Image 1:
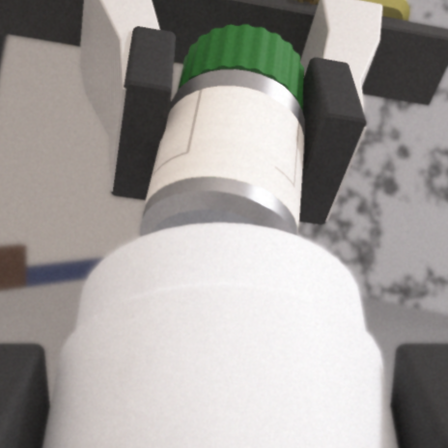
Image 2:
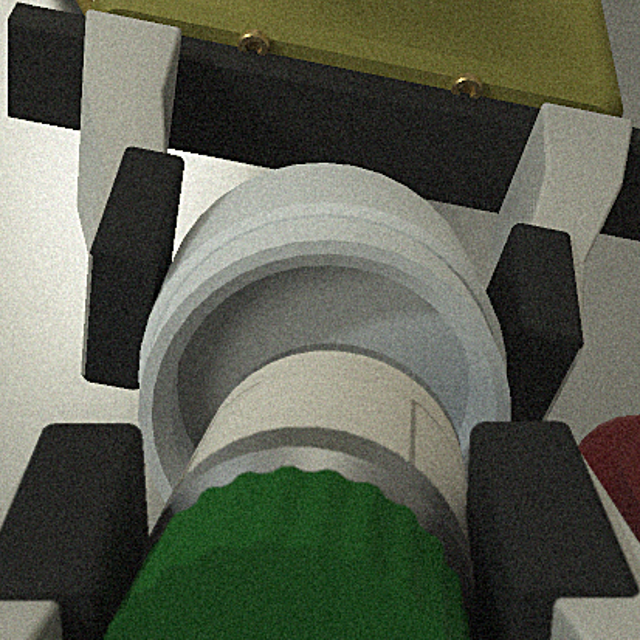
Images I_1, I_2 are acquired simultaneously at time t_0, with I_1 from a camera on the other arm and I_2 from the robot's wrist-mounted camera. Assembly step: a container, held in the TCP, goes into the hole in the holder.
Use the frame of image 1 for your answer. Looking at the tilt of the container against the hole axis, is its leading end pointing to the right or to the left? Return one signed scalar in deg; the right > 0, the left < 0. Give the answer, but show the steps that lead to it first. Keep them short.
Leading end at (215, 252)
30 mm back along its center line: (235, 123)
If it were straight, that would be at (216, 130)
The difference has a component of 19.3 px to the right
At about 5.29 px/mm, that's 19.3 / 5.29 = 3.6 mm
Its tail end leans asin(3.6 / 30) = 7° that way, so its leading end points to the left
Answer: -7
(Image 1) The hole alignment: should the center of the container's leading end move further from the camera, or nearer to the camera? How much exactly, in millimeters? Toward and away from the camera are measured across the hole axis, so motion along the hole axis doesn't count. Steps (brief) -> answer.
Image 1: leading end at (215, 252), hole at (220, 315)
Image 2: leading end at (335, 460), hole at (324, 419)
Let g be the gap along the axis, d the offset away from image 1's camera, and s the offset to the right in image 1
s ≈ -0.7 mm
In image 1 it looks 10.0 mm out along the axis: 0.83 g - 0.56 d = 10.0
In image 2 it looks 4.1 mm out along the axis: 0.42 g + 0.88 d - 0.21 s = 4.1
Solving: g = 11.4 mm, d = -1.0 mm
Answer: 1.0 mm further
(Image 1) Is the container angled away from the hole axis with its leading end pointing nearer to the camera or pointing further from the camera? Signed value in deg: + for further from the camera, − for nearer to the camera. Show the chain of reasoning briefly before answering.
Leading end at (215, 252)
30 mm back along its center line: (235, 123)
If it were straight, that would be at (216, 130)
The difference has a component of 7.8 px nearer to the camera
At about 4.05 px/mm, that's 7.8 / 4.05 = 1.9 mm
Its tail end leans asin(1.9 / 30) = 4° that way, so its leading end points further from the camera
Answer: 4
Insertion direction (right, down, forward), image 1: [0.00, 0.73, -0.68]
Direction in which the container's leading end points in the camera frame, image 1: [-0.12, 0.77, -0.63]
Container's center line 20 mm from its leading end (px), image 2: (316, 549)
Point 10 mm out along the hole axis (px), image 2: (326, 460)
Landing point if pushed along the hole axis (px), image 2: (332, 413)
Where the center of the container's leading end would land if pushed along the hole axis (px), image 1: (215, 311)
